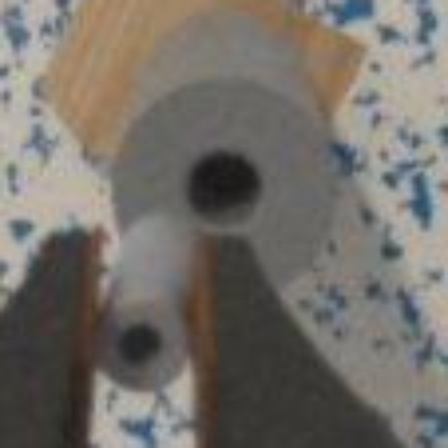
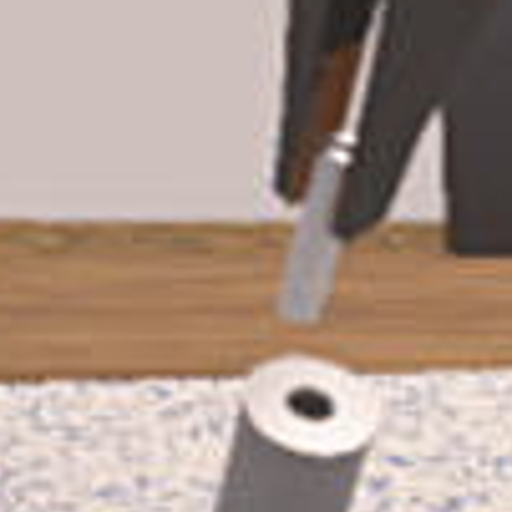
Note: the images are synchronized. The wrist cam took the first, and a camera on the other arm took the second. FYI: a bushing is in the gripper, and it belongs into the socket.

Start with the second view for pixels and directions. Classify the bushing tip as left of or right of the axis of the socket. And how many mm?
6 mm left
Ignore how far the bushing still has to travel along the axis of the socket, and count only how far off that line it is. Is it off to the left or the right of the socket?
left
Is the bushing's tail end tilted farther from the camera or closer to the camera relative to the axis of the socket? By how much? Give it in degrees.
2° farther
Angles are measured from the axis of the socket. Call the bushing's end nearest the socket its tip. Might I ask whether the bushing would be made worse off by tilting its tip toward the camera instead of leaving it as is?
Yes
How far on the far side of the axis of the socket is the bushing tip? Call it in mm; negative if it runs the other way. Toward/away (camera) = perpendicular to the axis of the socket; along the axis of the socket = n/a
1
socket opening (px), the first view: (224, 191)
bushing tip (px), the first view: (159, 254)
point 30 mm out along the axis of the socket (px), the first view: (225, 279)
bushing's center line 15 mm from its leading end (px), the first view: (150, 298)
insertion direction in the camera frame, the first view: [0.04, -0.12, 0.99]
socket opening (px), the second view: (311, 404)
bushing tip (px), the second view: (297, 308)
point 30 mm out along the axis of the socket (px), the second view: (354, 247)
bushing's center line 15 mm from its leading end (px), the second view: (321, 225)
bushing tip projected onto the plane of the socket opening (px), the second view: (276, 390)
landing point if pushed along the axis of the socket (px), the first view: (165, 209)
